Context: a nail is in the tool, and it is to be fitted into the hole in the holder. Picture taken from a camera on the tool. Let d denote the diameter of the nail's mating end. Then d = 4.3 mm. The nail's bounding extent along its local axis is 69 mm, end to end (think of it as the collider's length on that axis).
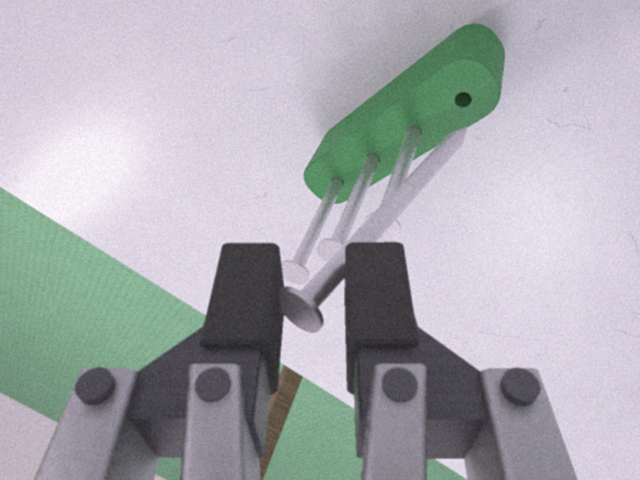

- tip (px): [466, 127]
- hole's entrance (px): [463, 99]
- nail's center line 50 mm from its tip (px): [358, 245]
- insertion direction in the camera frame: [0.31, -0.68, 0.66]
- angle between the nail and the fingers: 35 degrees
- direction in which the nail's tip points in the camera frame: [0.58, -0.59, 0.56]
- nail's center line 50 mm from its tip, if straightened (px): [436, 272]
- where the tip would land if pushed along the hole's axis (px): [473, 93]
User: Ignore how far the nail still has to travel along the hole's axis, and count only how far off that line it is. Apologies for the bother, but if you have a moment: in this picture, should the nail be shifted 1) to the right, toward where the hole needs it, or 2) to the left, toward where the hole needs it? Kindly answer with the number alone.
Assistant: 2
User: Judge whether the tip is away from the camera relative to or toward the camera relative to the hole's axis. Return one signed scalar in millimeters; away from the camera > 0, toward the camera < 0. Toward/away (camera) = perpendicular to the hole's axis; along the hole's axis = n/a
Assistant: -2.4
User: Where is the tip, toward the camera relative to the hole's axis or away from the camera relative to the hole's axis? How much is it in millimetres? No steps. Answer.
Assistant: toward, 2.4 mm
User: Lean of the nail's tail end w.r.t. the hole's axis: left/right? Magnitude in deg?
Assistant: left, 17 degrees
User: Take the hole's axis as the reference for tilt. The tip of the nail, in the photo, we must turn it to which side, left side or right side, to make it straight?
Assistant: left
